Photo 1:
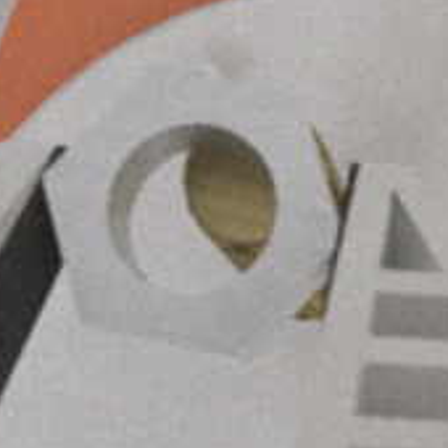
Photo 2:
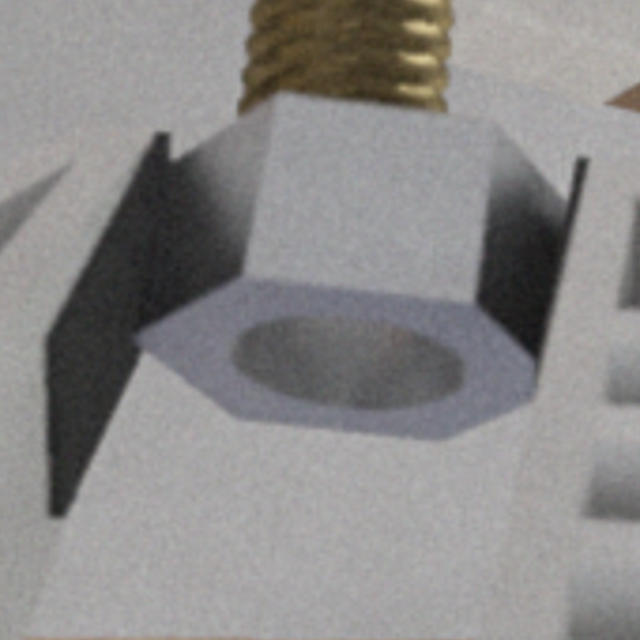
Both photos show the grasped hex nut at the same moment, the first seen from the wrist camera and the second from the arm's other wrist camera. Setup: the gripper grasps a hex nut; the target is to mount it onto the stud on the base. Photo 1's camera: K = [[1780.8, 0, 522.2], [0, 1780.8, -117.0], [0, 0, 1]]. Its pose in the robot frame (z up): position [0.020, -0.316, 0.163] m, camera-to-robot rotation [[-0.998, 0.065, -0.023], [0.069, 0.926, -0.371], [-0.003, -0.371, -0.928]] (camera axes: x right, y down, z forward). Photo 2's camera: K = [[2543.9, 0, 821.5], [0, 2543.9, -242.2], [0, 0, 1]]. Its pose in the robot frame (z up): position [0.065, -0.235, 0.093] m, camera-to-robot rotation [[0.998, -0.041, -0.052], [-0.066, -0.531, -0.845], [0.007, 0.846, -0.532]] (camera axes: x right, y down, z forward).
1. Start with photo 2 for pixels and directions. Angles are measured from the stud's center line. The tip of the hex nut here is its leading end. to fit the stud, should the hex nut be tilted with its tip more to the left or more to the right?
left

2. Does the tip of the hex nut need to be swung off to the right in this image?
No.

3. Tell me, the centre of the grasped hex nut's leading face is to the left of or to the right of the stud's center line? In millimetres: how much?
right, 2 mm

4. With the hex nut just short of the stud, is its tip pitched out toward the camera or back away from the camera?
Back away from the camera

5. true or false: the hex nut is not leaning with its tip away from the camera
false

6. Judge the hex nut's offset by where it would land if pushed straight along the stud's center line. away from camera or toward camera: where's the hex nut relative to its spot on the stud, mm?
toward camera, 4 mm
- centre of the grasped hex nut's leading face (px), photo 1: [209, 225]
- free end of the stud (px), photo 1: [254, 172]
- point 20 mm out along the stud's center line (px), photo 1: [202, 92]
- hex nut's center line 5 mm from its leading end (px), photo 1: [199, 214]
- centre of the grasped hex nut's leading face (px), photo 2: [376, 184]
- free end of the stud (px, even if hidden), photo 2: [334, 199]
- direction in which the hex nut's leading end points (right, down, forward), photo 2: [0.04, -0.81, 0.59]
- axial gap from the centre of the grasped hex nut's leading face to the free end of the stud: 1 mm
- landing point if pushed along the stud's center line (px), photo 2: [378, 168]
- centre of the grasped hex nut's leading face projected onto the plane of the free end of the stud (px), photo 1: [211, 227]
